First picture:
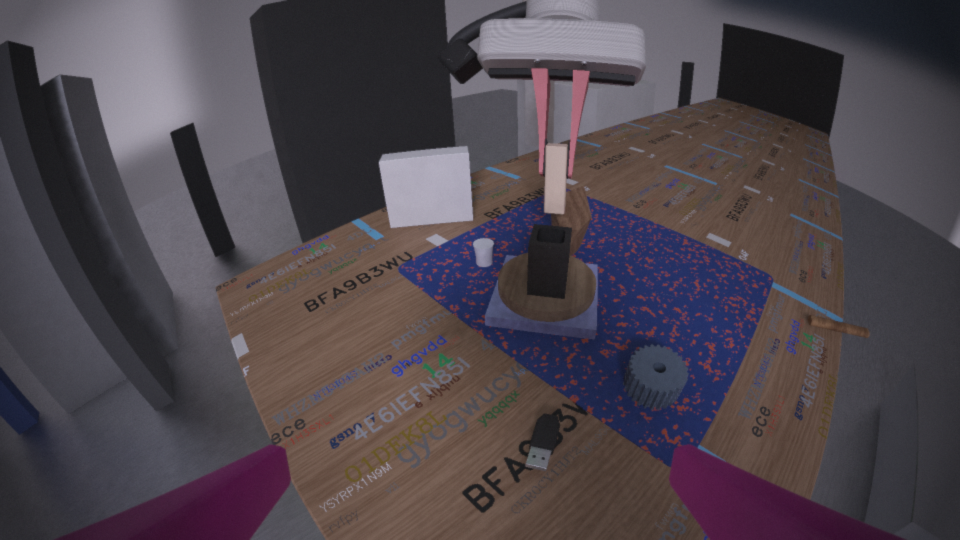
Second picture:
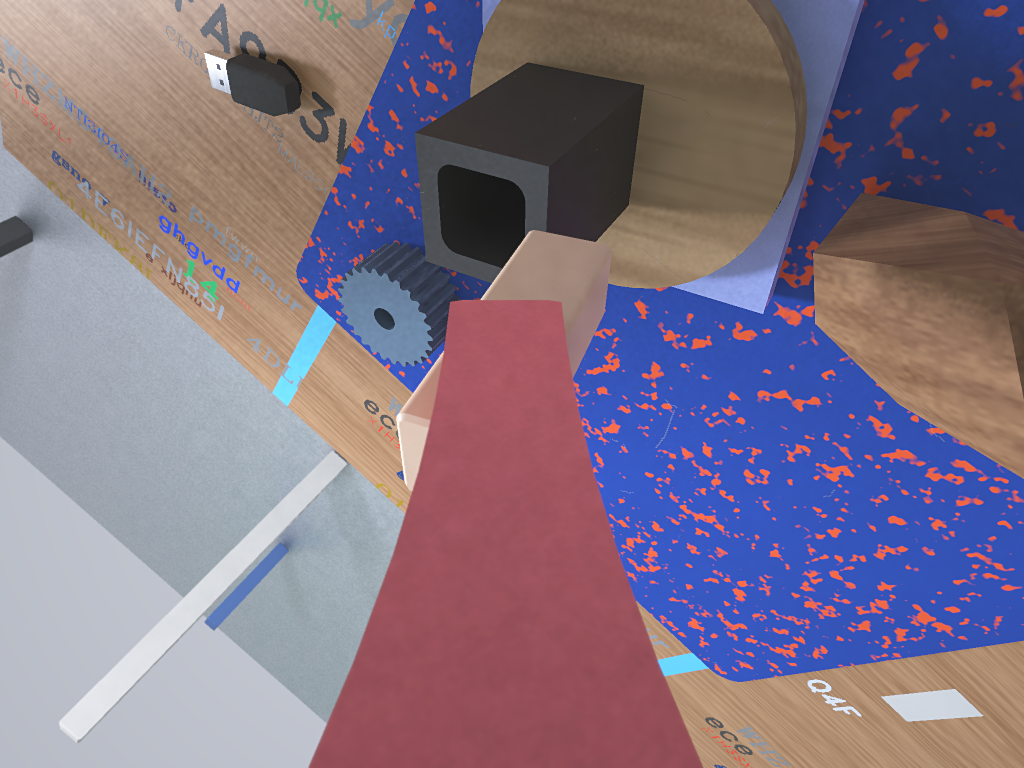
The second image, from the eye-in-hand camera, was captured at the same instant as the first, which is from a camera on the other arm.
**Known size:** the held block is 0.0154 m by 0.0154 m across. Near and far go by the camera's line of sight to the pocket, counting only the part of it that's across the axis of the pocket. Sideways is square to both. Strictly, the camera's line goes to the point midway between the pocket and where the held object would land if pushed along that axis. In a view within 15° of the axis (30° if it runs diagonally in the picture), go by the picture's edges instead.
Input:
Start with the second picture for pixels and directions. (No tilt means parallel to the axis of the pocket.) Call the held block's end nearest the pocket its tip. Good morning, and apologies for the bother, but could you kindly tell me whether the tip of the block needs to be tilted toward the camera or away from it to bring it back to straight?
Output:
Toward

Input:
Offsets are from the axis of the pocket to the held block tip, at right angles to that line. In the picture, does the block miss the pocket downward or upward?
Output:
It misses downward in the picture.

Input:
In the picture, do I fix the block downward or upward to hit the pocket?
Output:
Fix it upward in the picture.

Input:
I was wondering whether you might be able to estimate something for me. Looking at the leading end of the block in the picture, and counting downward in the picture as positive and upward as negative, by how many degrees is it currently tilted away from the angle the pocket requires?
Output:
-6°

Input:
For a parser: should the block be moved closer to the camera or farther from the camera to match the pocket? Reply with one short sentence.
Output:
It should be moved farther from the camera.

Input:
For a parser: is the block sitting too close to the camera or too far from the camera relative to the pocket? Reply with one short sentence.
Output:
It is too close to the camera.
